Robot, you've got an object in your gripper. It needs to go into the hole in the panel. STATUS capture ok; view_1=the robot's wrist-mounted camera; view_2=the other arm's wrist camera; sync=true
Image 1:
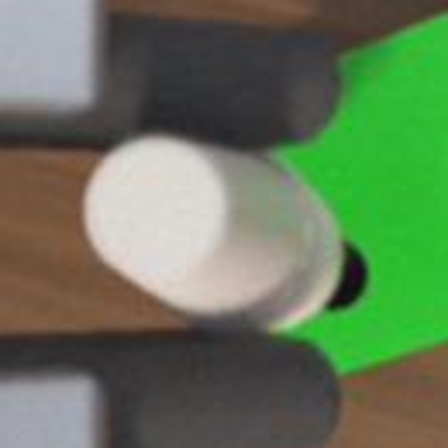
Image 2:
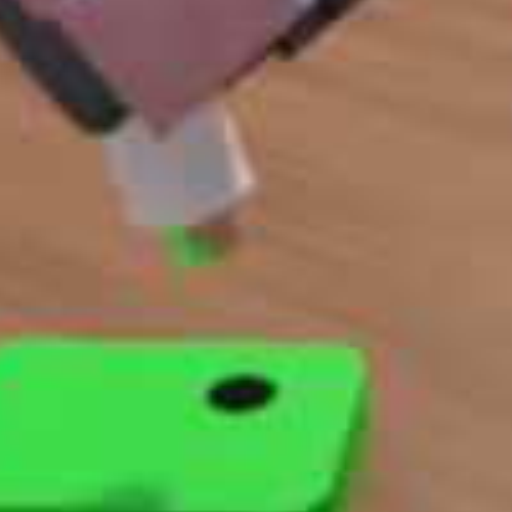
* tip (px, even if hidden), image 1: (276, 257)
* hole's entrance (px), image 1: (333, 274)
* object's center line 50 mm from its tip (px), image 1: (180, 219)
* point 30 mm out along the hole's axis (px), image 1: (247, 283)
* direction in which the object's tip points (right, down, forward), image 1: [0.03, 0.06, 1.00]
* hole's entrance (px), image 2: (241, 393)
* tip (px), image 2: (209, 246)
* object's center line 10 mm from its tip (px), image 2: (181, 171)
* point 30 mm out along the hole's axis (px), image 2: (214, 175)
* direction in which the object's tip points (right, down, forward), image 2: [0.30, 0.81, 0.50]
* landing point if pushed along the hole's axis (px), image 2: (229, 403)
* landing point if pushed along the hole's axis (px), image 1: (334, 254)
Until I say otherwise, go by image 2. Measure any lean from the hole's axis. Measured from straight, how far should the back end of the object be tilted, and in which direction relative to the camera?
4.0°, toward the camera
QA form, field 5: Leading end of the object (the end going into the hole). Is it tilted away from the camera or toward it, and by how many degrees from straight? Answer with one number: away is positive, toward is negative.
-4.0°
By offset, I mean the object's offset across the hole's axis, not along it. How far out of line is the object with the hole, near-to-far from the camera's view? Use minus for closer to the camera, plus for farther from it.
-2.0 mm
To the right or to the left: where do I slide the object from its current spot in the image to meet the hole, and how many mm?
To the right, 1.6 mm
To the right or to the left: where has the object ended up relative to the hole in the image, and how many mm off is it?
To the left, 1.6 mm
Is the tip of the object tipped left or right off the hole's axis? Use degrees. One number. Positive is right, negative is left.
12.4
